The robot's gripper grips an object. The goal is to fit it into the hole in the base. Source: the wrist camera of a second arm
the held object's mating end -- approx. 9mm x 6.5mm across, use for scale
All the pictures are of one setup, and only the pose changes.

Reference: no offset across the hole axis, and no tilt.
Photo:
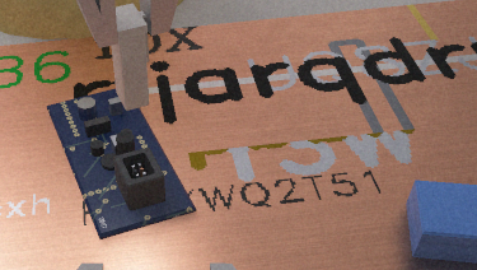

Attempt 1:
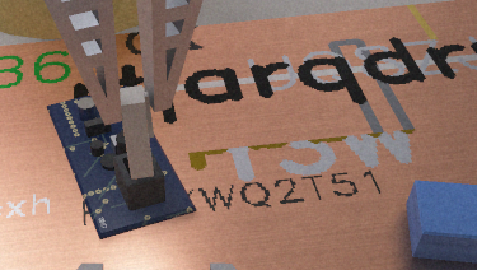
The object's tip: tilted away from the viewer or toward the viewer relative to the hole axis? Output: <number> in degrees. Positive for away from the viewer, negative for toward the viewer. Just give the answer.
-11
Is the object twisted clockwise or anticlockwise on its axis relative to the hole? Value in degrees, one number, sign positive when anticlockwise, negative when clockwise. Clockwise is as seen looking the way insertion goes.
-14
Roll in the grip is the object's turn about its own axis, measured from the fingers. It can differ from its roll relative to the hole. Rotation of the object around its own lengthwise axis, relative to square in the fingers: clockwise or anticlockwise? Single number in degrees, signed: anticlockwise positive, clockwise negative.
-14
